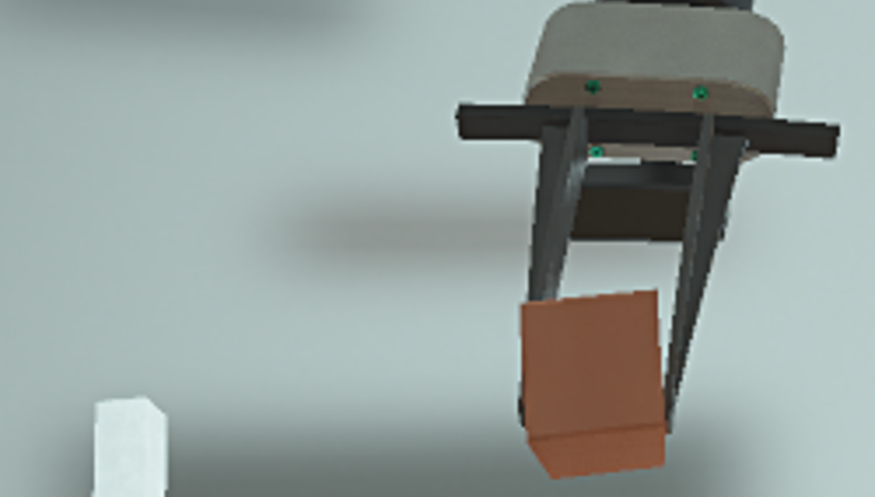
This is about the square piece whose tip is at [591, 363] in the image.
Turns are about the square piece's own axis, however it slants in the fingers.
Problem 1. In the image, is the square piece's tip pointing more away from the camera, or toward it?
Toward
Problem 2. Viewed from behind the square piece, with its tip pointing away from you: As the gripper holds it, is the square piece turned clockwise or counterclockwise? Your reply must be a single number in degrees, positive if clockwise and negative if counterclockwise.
9
